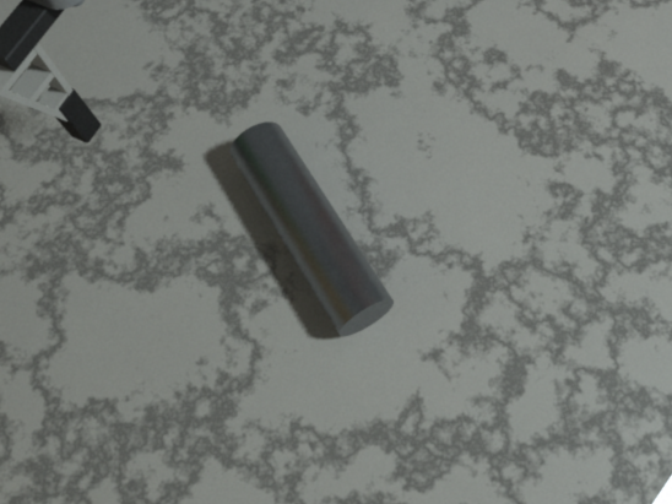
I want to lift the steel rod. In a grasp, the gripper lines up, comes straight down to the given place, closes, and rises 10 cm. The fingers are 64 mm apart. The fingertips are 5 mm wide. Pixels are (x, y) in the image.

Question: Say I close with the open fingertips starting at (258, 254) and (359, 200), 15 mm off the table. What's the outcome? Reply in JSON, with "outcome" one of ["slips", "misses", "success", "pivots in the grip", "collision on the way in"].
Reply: {"outcome": "success"}
